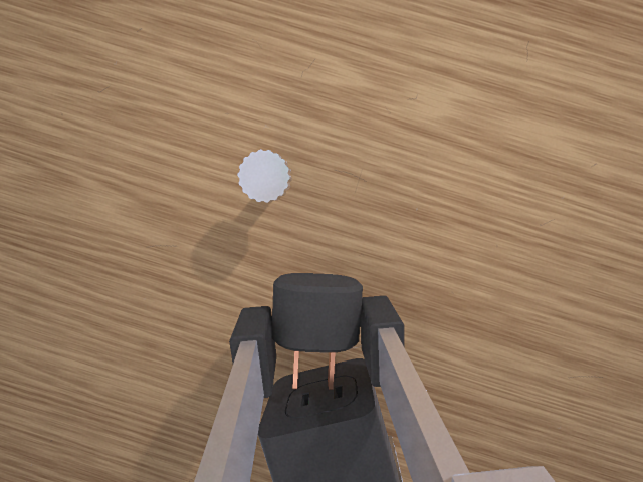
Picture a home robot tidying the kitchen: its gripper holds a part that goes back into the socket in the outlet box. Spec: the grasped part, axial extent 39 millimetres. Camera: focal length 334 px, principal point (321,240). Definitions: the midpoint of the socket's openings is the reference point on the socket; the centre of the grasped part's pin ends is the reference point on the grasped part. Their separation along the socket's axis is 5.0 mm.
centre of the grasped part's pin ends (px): (312,384)
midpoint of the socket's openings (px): (321,395)
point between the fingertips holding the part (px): (317,328)
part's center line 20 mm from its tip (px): (315,332)
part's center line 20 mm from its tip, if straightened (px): (297,333)
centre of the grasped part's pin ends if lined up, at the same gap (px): (317,382)
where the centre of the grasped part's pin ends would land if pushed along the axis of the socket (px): (316,397)
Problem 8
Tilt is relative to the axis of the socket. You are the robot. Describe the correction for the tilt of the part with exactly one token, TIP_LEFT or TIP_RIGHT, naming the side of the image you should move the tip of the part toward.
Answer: TIP_RIGHT
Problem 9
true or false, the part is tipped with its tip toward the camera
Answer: false
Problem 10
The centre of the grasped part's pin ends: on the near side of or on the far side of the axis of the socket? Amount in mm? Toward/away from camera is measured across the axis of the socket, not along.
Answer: 0 mm
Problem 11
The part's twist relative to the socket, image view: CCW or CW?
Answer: CCW
